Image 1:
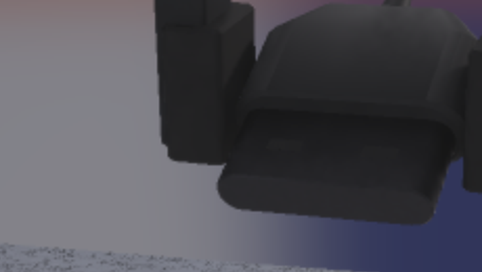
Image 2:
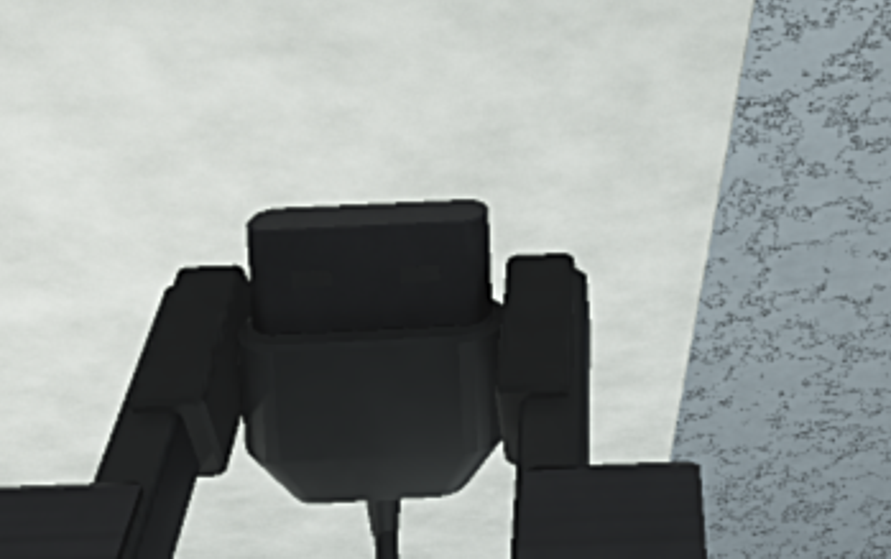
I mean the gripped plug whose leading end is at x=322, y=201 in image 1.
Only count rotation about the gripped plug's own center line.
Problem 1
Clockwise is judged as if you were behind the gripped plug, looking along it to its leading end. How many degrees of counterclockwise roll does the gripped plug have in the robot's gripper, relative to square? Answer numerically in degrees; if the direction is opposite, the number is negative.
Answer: -2

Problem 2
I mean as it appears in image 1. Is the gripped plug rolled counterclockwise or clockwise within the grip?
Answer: counterclockwise

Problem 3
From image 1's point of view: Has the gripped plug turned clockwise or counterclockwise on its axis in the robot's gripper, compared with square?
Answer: counterclockwise
